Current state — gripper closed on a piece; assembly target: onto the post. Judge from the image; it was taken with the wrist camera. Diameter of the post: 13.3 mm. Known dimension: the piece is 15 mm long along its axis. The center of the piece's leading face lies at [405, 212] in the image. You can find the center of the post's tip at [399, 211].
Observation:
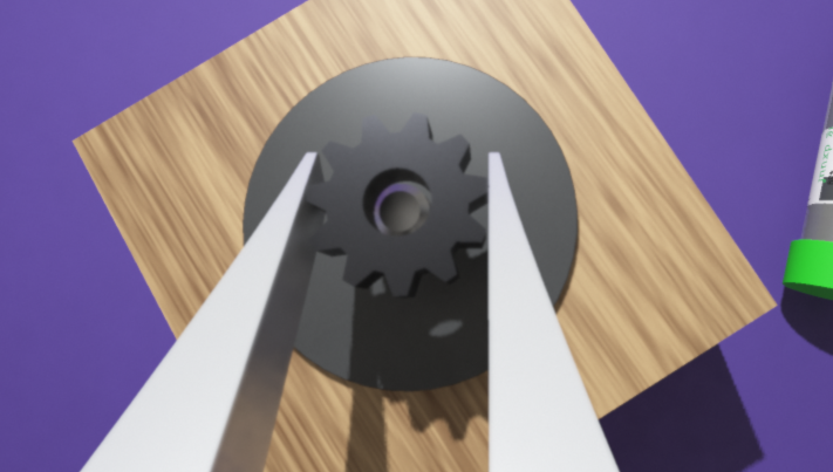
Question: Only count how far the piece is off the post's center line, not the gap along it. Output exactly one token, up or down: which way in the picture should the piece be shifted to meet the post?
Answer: up
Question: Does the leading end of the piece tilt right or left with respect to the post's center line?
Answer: Left
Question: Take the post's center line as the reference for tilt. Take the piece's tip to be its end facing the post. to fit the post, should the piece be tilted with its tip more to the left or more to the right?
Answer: right
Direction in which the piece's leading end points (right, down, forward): [0.00, 0.16, 0.99]
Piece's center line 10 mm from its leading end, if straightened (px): [398, 206]
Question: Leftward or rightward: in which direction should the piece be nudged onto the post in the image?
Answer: Leftward
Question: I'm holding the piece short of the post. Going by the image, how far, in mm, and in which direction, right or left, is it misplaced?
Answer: 2.0 mm, right
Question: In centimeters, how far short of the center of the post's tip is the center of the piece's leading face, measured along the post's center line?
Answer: Can't tell exactly from nearly end-on: about 0.00 to 1.20 cm. A side view would help.
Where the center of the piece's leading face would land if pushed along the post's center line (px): [408, 214]
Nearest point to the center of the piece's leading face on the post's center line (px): [397, 209]
